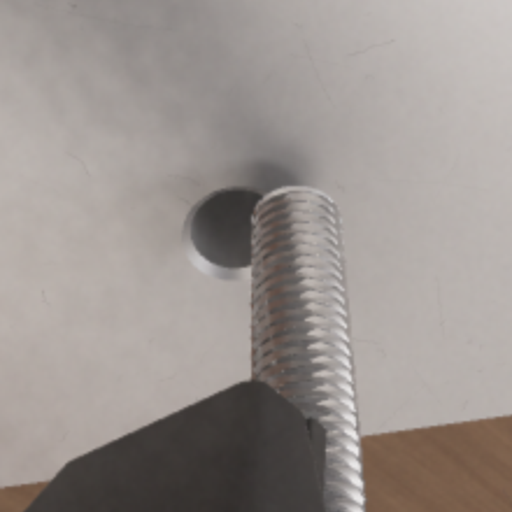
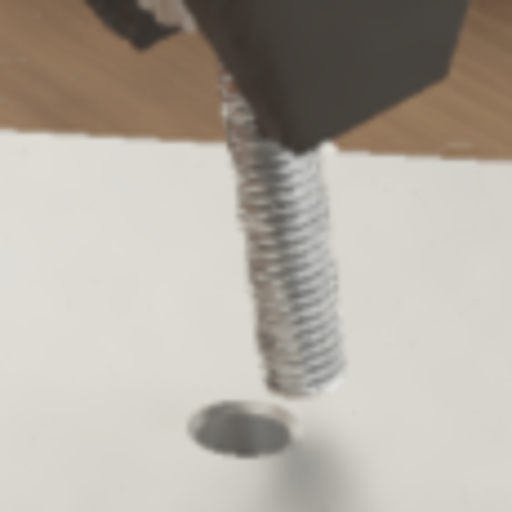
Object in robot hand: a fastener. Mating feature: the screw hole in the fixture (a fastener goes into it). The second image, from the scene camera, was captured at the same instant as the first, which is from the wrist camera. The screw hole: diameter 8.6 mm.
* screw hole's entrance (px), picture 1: (238, 235)
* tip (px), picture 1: (296, 219)
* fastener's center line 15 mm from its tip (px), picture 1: (301, 343)
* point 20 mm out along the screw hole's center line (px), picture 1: (268, 375)
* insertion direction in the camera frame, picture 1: [-0.23, -0.62, 0.75]
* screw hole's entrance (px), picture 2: (244, 428)
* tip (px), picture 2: (304, 376)
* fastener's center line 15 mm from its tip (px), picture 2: (286, 234)
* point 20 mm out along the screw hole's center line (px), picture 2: (251, 223)
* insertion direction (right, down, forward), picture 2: [-0.05, 0.91, 0.41]
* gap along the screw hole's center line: 4 mm
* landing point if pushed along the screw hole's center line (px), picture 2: (303, 412)
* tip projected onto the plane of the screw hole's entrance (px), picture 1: (290, 197)
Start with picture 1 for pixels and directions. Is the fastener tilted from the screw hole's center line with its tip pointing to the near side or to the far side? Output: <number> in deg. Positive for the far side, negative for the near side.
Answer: -6
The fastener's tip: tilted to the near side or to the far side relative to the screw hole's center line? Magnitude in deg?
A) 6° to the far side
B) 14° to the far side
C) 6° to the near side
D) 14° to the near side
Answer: C
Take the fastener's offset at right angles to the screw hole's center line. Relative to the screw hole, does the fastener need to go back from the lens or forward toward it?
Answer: Back from the lens, 3 mm.
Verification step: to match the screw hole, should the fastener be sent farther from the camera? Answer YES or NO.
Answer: YES
